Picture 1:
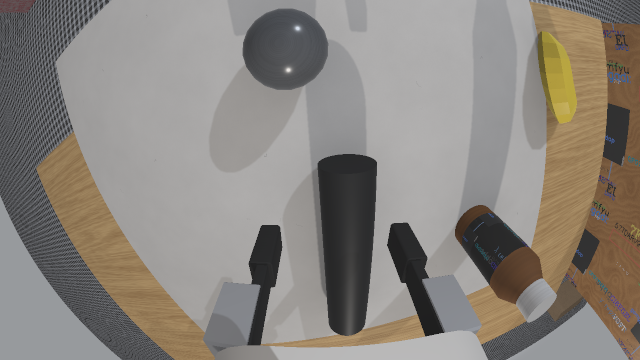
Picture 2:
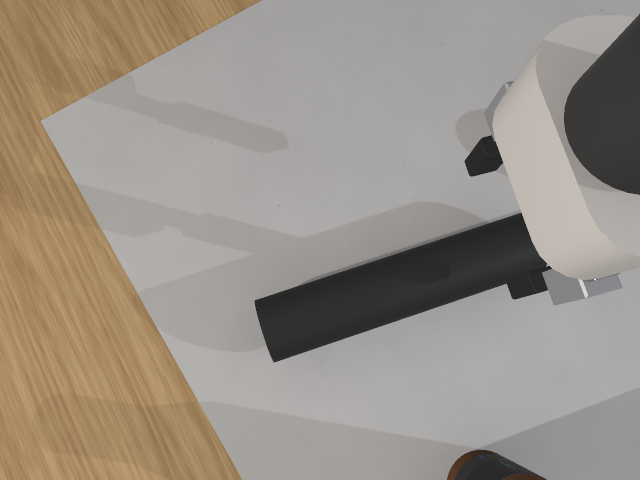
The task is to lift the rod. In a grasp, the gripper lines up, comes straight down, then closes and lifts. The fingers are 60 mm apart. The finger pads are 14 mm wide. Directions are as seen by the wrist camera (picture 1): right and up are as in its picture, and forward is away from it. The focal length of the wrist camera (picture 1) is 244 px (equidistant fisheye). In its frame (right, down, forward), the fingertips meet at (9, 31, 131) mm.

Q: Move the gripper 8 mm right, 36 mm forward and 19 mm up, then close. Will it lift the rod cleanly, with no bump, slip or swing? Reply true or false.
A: true

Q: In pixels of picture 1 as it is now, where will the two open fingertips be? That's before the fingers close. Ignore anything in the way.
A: (301, 198) and (386, 197)

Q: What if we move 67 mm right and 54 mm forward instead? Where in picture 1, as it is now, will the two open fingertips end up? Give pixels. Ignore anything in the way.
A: (378, 220) and (445, 216)

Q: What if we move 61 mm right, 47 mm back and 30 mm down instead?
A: (415, 326) and (516, 299)

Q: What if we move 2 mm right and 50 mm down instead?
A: (287, 315) and (385, 312)

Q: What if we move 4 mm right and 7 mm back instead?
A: (287, 240) and (399, 237)

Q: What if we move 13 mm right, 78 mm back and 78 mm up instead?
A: (290, 4) and (486, 29)

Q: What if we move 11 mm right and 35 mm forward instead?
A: (305, 225) and (390, 223)

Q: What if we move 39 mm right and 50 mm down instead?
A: (350, 315) and (439, 304)

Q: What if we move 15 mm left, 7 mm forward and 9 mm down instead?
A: (259, 248) and (360, 248)
